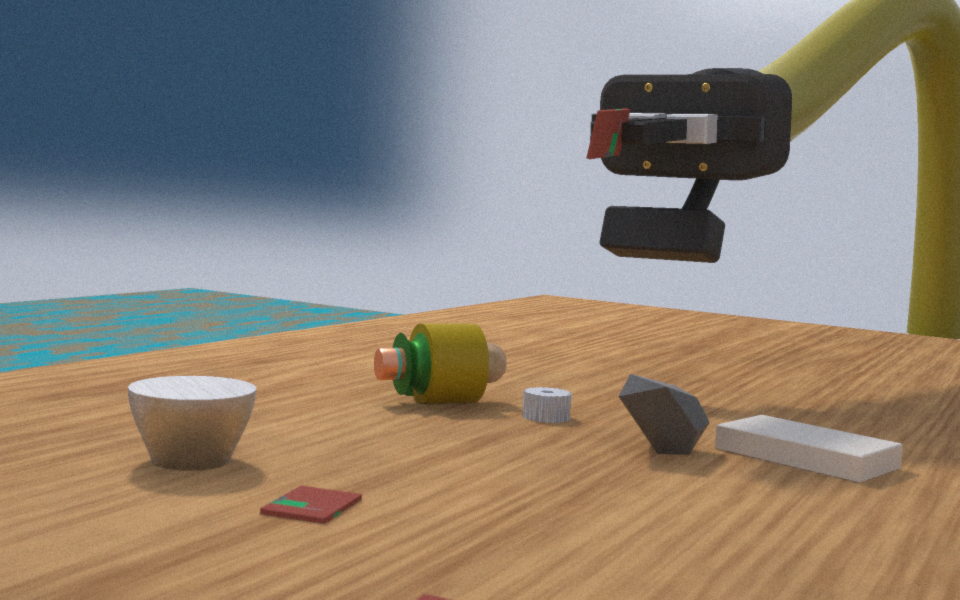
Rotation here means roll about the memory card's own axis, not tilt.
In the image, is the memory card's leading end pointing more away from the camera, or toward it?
Toward

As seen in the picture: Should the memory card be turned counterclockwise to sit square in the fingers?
Yes
